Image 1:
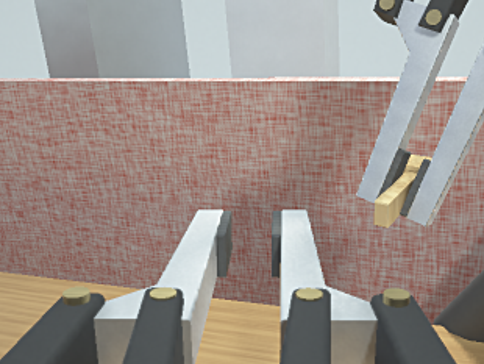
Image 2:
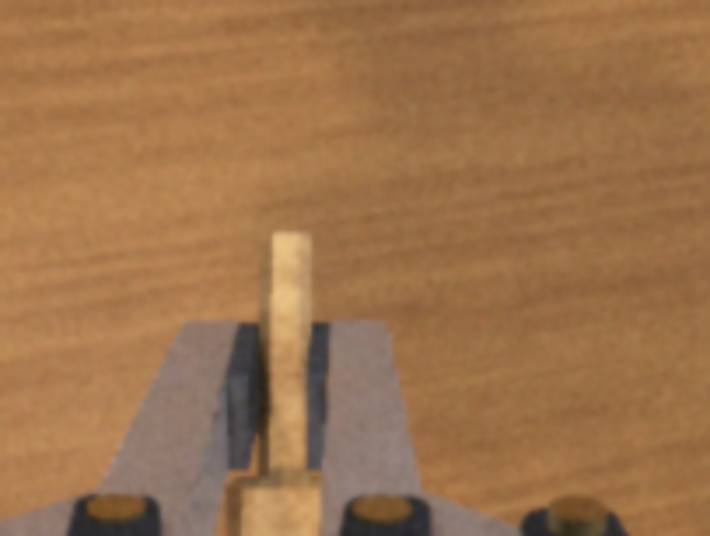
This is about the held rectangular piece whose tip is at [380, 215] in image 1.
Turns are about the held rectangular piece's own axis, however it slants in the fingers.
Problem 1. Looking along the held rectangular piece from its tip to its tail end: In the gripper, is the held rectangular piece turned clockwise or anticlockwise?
anticlockwise
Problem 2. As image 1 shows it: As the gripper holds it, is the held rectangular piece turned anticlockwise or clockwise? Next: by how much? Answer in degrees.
14 degrees anticlockwise
